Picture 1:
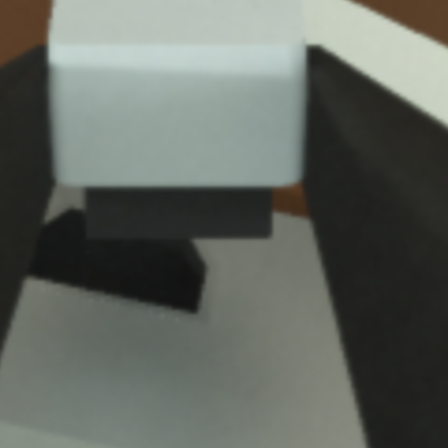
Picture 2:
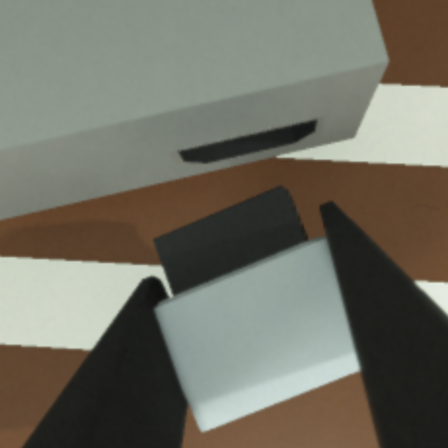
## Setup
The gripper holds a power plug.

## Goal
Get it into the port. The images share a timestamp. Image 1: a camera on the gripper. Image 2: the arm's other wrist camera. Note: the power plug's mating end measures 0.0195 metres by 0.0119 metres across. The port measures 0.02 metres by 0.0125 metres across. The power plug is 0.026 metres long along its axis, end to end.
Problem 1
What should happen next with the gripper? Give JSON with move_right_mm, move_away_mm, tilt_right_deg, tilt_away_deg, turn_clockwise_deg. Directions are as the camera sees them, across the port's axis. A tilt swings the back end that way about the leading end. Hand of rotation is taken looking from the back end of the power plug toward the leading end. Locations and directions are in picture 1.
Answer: {"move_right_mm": -5.6, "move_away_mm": 0.3, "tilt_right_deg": 8, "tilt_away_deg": 0, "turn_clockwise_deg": 9}
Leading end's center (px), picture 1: [179, 204]
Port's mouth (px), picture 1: [118, 256]
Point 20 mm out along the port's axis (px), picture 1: [141, 117]
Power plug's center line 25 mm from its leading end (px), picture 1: [177, 10]
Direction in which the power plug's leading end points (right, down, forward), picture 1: [0.00, 0.85, 0.53]
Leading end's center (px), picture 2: [225, 215]
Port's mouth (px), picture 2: [249, 144]
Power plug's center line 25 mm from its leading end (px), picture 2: [290, 384]
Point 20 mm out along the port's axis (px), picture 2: [280, 279]
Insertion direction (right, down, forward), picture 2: [-0.22, -0.95, 0.23]
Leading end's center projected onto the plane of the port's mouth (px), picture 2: [212, 153]
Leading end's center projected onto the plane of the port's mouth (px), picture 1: [167, 266]
